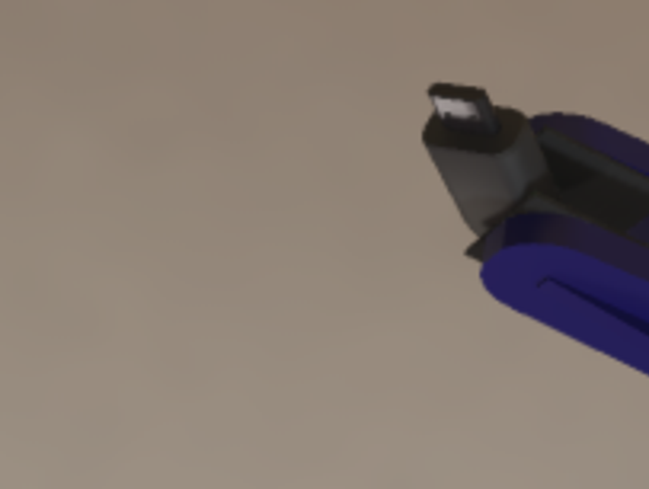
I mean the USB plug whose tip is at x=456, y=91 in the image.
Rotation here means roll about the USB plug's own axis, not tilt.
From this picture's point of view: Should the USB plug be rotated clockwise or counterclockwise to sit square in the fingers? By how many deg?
15° counterclockwise
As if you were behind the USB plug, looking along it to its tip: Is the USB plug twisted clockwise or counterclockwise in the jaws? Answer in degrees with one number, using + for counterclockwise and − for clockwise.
15
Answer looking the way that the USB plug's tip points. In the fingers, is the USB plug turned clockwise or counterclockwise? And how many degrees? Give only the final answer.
15° counterclockwise
